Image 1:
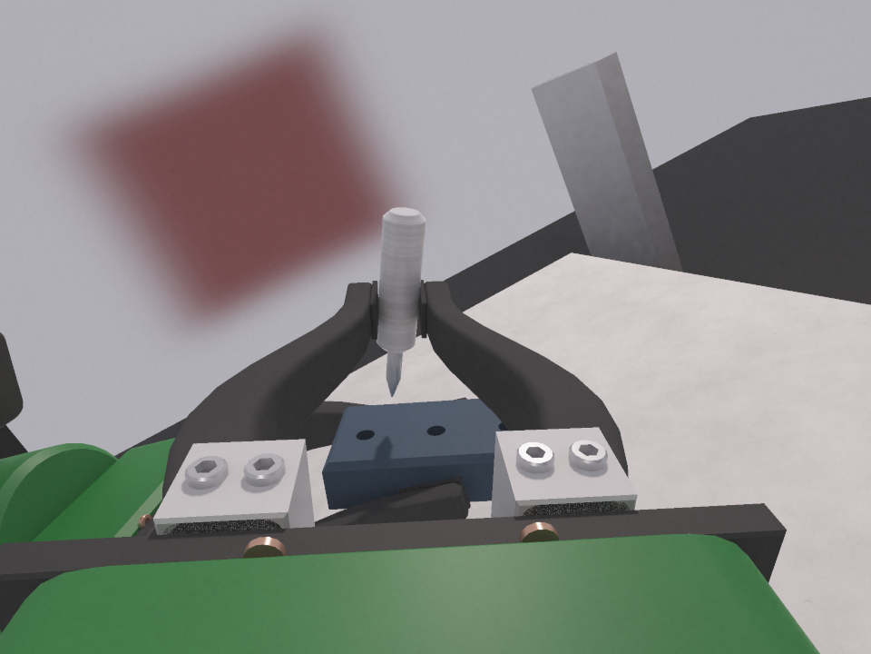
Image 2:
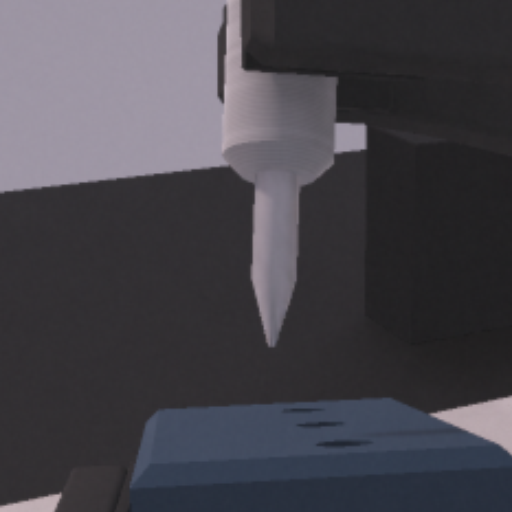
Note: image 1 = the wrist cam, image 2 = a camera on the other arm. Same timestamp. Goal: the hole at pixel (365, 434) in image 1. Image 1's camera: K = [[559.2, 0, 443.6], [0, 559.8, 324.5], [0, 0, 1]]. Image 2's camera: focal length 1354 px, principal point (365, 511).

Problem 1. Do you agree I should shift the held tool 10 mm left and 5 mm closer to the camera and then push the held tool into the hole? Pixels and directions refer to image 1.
Not yet. Swing the held tool's tail end 9° left and 8° farther from the camera, pivoting on its leading end. Then make that move, and guide it straight in.
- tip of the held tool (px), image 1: (392, 396)
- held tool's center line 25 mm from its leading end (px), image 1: (396, 329)
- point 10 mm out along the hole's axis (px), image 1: (361, 408)
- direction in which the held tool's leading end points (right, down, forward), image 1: [-0.10, 0.89, 0.45]
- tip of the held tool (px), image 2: (271, 346)
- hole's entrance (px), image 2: (344, 443)
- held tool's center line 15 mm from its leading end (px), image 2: (276, 210)
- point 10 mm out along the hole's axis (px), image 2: (340, 347)
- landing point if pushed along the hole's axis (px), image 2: (276, 438)
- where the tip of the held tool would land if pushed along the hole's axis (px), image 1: (395, 422)

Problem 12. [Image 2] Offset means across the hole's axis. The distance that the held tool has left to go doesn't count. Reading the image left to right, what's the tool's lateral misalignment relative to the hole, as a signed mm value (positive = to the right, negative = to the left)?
-7 mm

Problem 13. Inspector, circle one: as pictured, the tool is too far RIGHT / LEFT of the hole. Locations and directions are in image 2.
Left

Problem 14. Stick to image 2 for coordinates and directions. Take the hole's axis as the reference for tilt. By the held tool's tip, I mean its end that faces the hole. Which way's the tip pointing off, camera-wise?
Toward the camera.

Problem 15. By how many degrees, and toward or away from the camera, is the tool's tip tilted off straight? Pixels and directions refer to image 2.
11 degrees, toward the camera.
